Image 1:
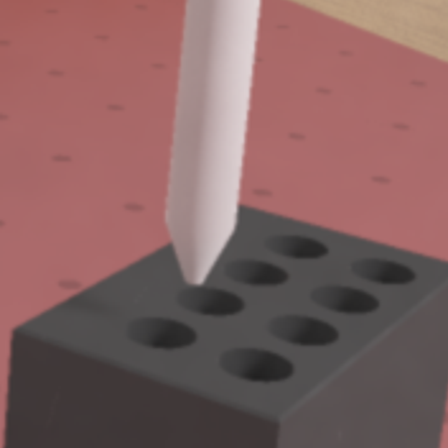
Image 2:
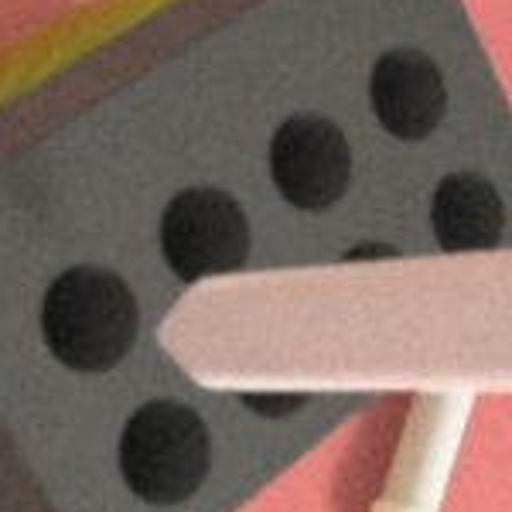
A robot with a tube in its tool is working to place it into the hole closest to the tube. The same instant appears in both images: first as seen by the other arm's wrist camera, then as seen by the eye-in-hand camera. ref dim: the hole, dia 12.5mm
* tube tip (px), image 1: (193, 281)
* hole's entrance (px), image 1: (160, 332)
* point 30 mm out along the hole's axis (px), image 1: (176, 163)
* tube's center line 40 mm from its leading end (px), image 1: (218, 47)
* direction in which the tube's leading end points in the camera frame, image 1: [-0.07, 0.96, 0.28]
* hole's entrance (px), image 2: (90, 317)
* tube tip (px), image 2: (168, 334)
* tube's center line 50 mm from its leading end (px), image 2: (477, 321)
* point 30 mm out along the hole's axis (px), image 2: (238, 308)
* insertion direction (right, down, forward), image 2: [-0.55, 0.03, 0.84]
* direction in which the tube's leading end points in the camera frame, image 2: [-0.55, 0.03, 0.84]
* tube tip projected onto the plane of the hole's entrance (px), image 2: (123, 336)
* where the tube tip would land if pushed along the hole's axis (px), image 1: (187, 335)
